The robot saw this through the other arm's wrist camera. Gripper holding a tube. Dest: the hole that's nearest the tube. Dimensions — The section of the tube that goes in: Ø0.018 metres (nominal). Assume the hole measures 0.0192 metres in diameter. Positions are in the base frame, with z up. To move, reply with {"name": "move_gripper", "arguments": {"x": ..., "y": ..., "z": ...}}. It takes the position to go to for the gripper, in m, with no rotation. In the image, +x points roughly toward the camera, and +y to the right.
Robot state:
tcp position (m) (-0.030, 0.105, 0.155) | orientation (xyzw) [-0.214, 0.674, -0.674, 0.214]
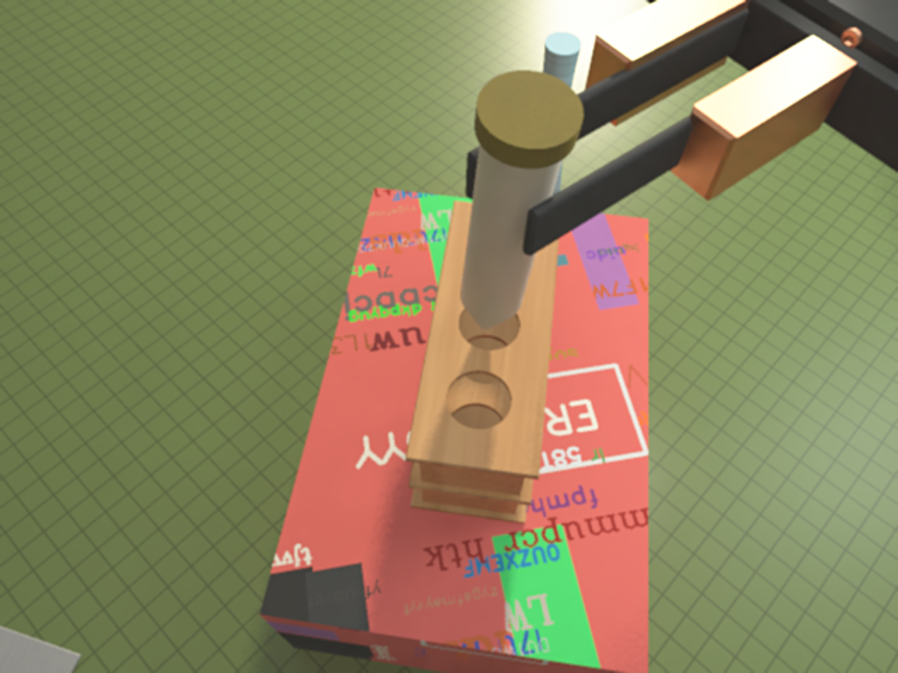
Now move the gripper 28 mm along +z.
{"name": "move_gripper", "arguments": {"x": -0.030, "y": 0.105, "z": 0.183}}
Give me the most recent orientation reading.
[-0.214, 0.674, -0.674, 0.214]
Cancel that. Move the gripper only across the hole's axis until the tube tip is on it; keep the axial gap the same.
{"name": "move_gripper", "arguments": {"x": -0.031, "y": 0.106, "z": 0.155}}
